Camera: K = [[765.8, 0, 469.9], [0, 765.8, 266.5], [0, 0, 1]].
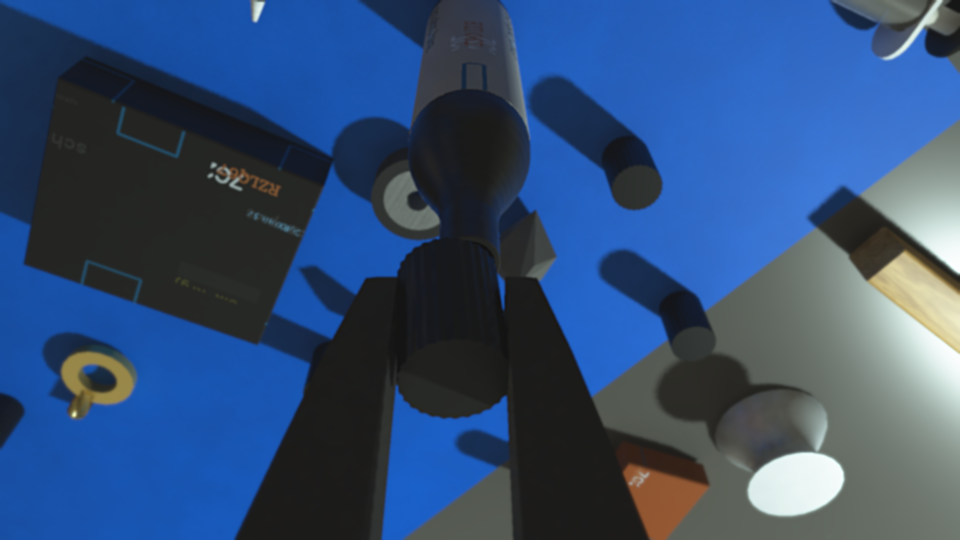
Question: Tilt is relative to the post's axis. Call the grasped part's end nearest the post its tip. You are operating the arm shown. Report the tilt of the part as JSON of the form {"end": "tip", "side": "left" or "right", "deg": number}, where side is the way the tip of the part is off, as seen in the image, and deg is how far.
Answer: {"end": "tip", "side": "left", "deg": 4}

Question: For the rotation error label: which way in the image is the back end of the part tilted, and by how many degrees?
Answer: Right, 4°

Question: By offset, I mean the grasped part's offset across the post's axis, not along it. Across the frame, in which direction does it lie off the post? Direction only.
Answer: left

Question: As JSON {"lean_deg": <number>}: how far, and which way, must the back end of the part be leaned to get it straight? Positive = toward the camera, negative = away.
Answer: {"lean_deg": 5}

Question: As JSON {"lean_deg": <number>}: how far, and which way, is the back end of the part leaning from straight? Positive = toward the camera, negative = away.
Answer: {"lean_deg": -5}
